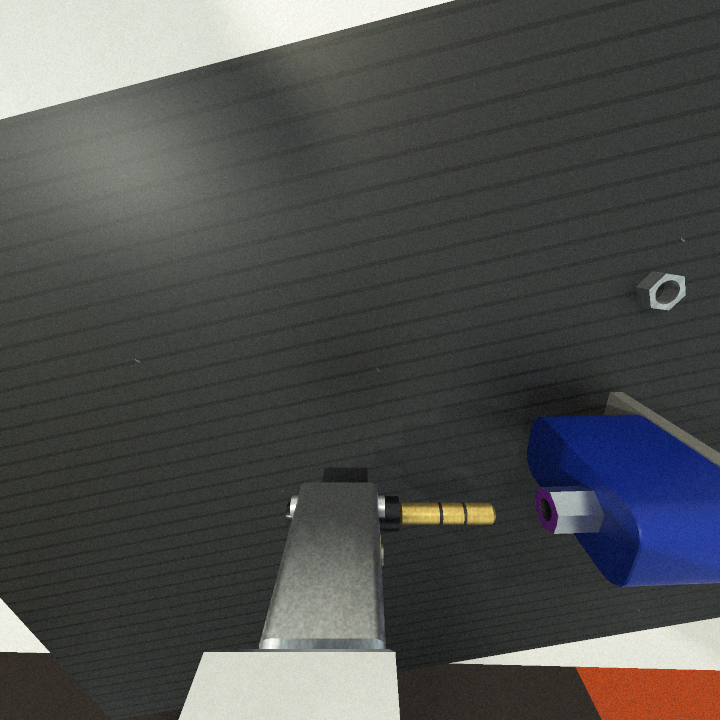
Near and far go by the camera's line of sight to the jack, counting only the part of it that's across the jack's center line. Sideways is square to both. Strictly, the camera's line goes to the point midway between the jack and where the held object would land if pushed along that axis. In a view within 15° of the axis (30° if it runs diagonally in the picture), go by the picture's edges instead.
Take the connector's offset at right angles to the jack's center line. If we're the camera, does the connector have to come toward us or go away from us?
toward us
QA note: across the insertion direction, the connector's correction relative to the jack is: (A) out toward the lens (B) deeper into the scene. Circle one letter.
A
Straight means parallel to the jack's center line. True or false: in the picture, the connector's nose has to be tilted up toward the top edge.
True
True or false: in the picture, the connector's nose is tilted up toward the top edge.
False
